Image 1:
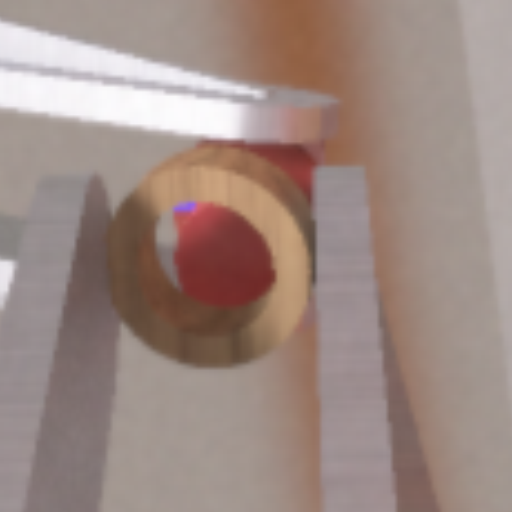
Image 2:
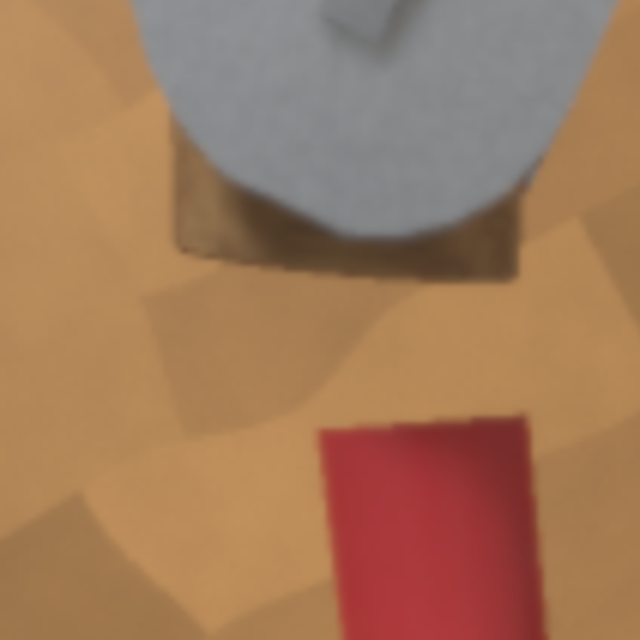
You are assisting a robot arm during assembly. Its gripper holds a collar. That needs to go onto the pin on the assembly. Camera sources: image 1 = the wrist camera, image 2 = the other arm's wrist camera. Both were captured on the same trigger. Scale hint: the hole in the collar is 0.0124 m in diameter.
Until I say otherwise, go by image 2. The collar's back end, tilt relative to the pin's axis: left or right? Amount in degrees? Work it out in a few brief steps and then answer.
Leading end at (348, 264)
10 mm back along its center line: (352, 58)
If it were straight, that would be at (324, 60)
The difference has a component of 28.3 px right
At about 19.2 px/mm, that's 28.3 / 19.2 = 1.5 mm
Its back end leans asin(1.5 / 10) = 9° that way, so its leading end points left
Answer: 9° right

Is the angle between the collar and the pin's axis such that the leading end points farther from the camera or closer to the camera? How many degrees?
8° farther
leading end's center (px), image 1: (221, 244)
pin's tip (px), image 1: (234, 260)
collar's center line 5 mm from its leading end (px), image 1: (210, 262)
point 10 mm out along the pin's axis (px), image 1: (229, 281)
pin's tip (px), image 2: (422, 422)
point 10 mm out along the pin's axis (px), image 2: (402, 230)
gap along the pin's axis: 8.4 mm
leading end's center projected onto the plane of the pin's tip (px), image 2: (366, 426)
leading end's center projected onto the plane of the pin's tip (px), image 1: (227, 228)

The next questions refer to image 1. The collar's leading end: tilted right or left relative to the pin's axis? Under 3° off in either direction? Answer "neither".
right
